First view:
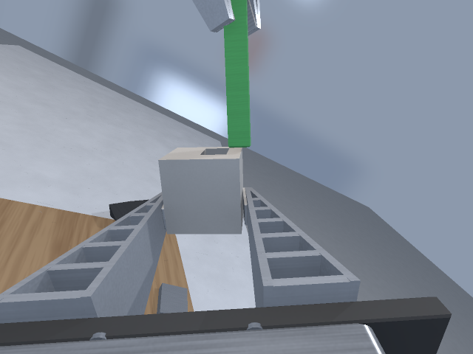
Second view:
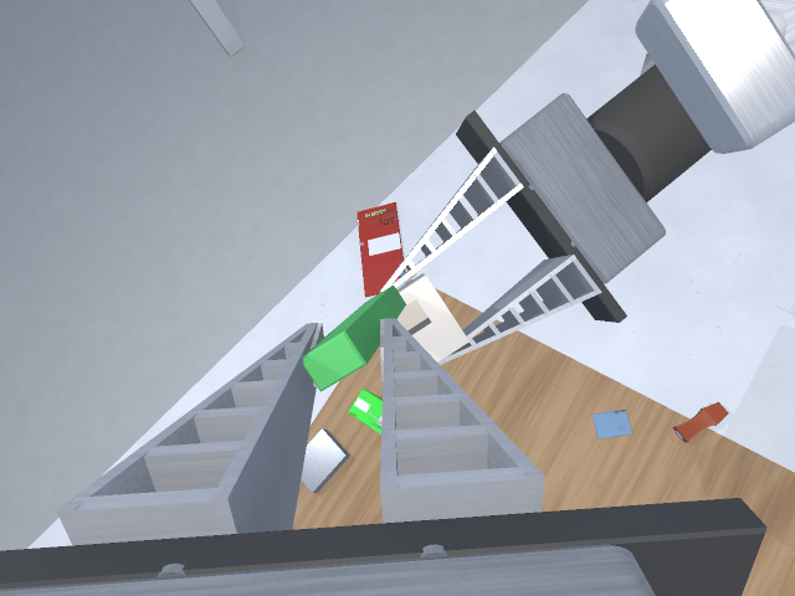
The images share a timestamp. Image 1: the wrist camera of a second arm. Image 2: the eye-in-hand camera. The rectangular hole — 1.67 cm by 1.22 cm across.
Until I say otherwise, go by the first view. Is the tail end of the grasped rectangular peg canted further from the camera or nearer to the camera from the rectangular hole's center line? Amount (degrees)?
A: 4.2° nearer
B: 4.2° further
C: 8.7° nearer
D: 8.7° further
D

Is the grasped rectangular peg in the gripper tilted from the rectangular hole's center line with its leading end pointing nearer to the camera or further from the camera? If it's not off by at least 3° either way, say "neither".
Nearer

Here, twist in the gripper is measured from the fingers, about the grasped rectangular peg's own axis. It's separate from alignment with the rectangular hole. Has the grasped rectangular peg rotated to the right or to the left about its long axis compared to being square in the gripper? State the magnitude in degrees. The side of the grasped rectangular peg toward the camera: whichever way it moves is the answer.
Right, 29.6°

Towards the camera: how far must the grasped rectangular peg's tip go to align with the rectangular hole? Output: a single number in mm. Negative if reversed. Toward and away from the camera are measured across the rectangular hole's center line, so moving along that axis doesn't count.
2.2

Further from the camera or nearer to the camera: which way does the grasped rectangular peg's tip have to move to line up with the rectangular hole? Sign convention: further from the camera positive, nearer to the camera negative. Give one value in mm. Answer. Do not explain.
-2.2
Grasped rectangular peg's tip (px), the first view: (240, 147)
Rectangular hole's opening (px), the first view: (215, 151)
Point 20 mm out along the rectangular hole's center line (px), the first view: (213, 109)
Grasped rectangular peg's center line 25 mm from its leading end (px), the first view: (238, 95)
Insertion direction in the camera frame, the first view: [0.02, 0.96, 0.30]
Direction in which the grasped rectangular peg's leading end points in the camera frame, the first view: [0.03, 0.99, 0.15]
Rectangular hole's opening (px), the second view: (408, 321)
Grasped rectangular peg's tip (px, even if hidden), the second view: (386, 303)
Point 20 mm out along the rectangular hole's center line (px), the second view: (408, 327)
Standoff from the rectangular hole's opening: 1.2 mm
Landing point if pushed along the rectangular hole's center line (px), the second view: (386, 302)
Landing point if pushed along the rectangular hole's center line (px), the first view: (240, 149)

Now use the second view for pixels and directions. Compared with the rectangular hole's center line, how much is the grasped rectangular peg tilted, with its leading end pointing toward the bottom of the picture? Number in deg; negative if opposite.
-5.3

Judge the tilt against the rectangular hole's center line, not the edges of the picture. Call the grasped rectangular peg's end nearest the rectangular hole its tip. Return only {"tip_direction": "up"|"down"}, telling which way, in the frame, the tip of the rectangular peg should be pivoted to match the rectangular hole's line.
{"tip_direction": "down"}
